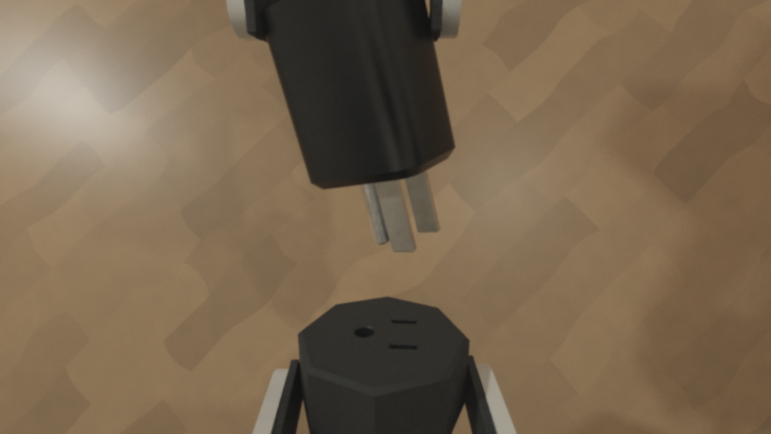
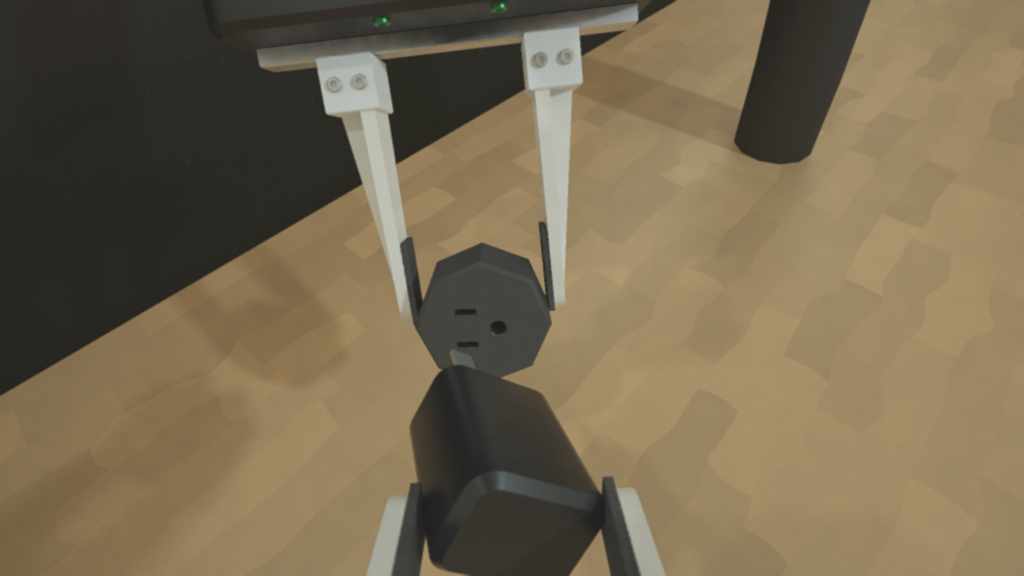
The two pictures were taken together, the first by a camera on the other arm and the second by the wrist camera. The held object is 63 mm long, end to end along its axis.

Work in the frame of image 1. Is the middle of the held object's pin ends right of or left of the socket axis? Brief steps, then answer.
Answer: Leading end at [401, 241], socket at [385, 332]
Gap along the axis ≈ 25.7 mm
Pushed straight in, it lands at [400, 327]
Its miss has a component of 15.1 px right
Scale that way ≈ 3.57 px/mm
Offset = 15.1 / 3.57 = 4.2 mm
=> right

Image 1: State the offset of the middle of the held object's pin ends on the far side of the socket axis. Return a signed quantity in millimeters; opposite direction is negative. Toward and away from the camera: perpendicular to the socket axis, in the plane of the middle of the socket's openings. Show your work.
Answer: Image 1: leading end at [401, 241], socket at [385, 332]
Image 2: leading end at [465, 376], socket at [481, 328]
Let g be the gap along the axis, d the offset away from image 1's camera, and s the offset to the right in image 1
s ≈ 4.2 mm
In image 1 it looks 23.2 mm out along the axis: 0.86 g + 0.52 d - 0.01 s = 23.2
In image 2 it looks 14.7 mm out along the axis: 0.47 g + 0.87 d + 0.13 s = 14.7
Solving: g = 25.5 mm, d = 2.5 mm
=> 2.5

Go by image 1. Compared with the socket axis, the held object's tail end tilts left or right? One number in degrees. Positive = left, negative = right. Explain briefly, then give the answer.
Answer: Leading end at [401, 241]
50 mm back along its center line: [350, 44]
If it were straight, that would be at [403, 37]
The difference has a component of 52.5 px left
At about 4.28 px/mm, that's 52.5 / 4.28 = 12.3 mm
Its tail end leans asin(12.3 / 50) = 14° that way, so its leading end points right
=> 14

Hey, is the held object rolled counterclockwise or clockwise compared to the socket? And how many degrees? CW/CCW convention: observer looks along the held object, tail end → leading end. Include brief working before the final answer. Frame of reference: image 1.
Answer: Across its leading end, its midline runs from [377, 241] to [427, 241]
Matched to the socket, that would run from [371, 248] to [431, 234]
So it's rolled about 31° clockwise
=> 31 deg clockwise
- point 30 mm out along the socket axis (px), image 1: [385, 228]
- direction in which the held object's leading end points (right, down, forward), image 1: [0.25, 0.94, 0.25]
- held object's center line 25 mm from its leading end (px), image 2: [483, 426]
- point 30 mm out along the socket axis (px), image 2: [478, 376]
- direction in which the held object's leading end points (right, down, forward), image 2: [-0.26, -0.38, 0.89]
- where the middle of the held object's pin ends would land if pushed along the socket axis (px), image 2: [469, 335]

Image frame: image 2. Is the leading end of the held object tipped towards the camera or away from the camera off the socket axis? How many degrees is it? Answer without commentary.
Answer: 3 deg away

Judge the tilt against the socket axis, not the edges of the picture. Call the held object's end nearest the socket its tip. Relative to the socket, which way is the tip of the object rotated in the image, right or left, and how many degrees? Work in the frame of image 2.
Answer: Left, 14 degrees
